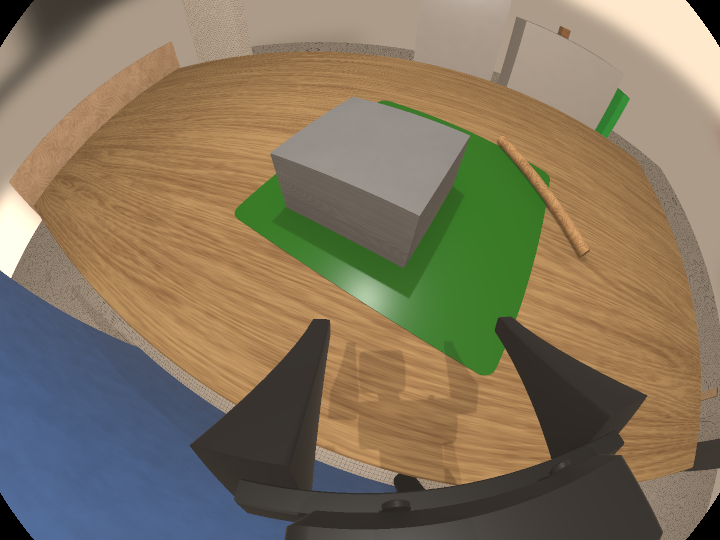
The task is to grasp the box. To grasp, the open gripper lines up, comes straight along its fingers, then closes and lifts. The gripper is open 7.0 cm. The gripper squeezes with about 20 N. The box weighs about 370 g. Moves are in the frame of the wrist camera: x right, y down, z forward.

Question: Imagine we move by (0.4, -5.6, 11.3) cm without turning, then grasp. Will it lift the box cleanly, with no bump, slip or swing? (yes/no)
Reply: no

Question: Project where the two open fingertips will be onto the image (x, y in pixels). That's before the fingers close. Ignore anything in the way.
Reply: (350, 229) and (434, 231)

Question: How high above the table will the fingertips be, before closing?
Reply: 3.9 cm

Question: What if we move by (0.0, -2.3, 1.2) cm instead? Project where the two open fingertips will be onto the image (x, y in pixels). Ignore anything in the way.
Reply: (333, 268) and (486, 270)

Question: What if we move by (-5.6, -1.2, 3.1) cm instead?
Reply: (236, 288) and (365, 291)

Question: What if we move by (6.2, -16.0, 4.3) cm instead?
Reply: (432, 73) and (517, 91)

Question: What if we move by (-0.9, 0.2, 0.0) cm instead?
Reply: (306, 331) and (476, 330)
